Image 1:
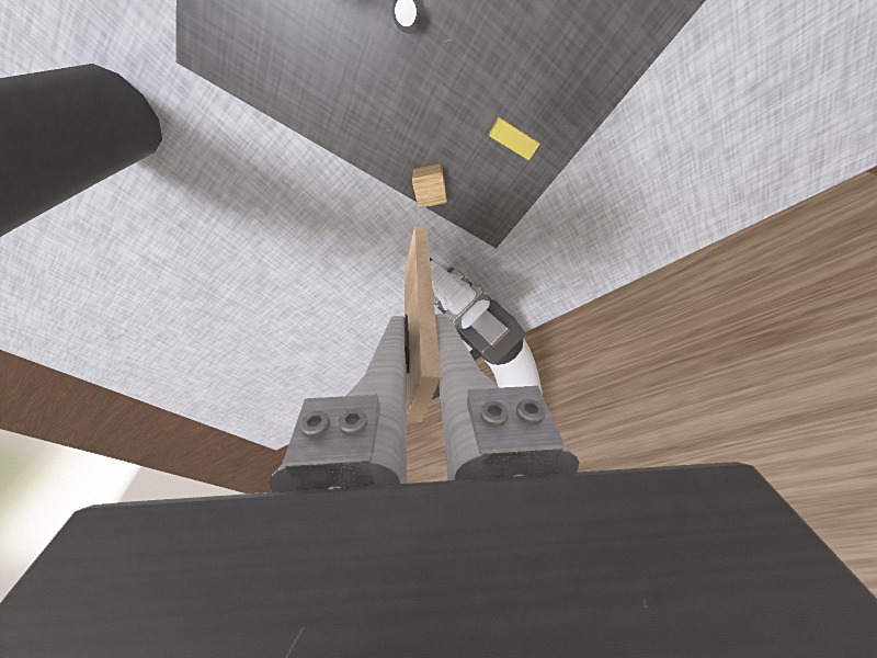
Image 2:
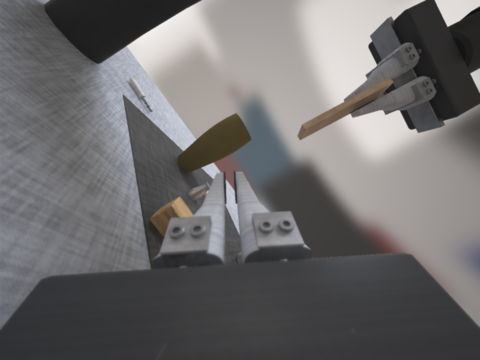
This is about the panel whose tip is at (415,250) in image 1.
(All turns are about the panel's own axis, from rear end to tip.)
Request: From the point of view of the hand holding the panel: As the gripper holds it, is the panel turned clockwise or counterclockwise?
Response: clockwise
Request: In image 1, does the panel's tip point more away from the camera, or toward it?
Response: away
